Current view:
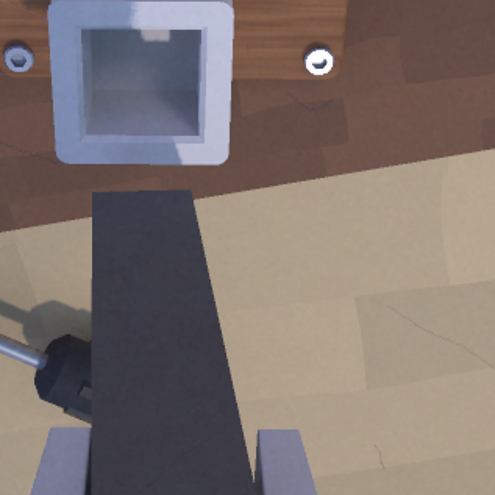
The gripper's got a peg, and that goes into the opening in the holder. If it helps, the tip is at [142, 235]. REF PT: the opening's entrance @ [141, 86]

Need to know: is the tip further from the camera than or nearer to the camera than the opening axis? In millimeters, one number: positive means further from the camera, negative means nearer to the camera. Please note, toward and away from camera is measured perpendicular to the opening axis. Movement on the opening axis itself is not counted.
28.8

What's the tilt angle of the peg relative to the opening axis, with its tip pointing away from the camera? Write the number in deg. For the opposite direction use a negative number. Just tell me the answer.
8

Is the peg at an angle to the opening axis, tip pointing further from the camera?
Yes

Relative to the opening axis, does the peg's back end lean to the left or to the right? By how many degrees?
4 deg right

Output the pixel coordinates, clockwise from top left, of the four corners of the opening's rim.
[80, 31], [201, 31], [199, 138], [85, 137]

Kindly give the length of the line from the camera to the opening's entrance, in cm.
18.6 cm

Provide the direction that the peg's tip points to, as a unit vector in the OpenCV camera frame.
[-0.07, -0.39, 0.92]

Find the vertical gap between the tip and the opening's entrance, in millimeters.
4.2

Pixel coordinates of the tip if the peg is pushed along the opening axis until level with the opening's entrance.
[142, 223]

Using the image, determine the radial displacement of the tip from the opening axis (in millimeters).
28.9
